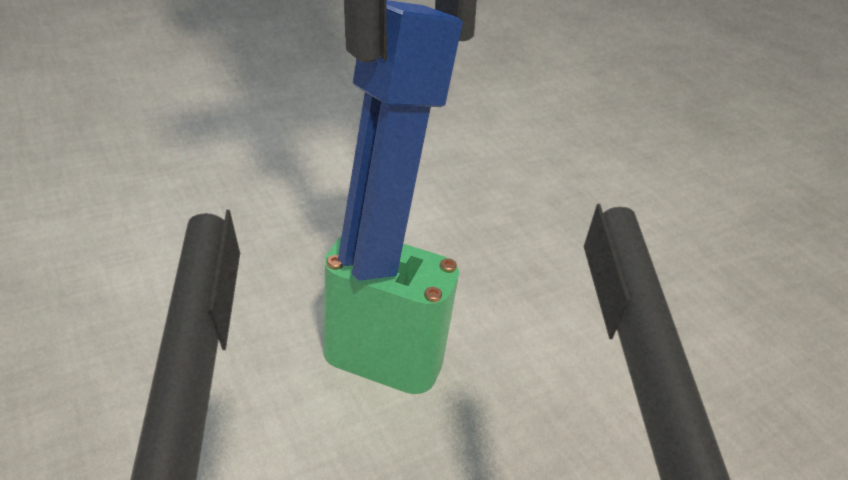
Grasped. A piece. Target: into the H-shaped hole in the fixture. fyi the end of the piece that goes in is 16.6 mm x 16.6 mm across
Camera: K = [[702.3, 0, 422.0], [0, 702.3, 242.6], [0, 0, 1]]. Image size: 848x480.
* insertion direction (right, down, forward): [-0.10, 0.76, 0.64]
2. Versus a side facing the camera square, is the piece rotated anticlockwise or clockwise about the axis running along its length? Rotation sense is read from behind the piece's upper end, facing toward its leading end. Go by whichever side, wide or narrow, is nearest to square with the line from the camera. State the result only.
anticlockwise
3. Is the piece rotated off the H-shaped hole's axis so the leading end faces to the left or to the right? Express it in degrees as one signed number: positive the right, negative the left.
-5
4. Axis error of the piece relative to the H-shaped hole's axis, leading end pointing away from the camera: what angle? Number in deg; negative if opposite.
-15
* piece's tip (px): (367, 268)
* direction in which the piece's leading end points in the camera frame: [-0.19, 0.89, 0.40]
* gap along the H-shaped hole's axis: 3 mm
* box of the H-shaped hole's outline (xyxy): [367, 248, 423, 284]
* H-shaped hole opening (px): (396, 266)
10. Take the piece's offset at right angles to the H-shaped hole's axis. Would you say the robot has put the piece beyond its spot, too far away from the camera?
No
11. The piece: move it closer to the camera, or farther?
Farther
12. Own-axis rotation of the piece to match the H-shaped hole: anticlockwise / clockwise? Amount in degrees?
39 degrees anticlockwise
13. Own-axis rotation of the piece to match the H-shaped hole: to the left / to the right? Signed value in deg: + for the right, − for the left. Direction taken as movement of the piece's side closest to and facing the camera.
39
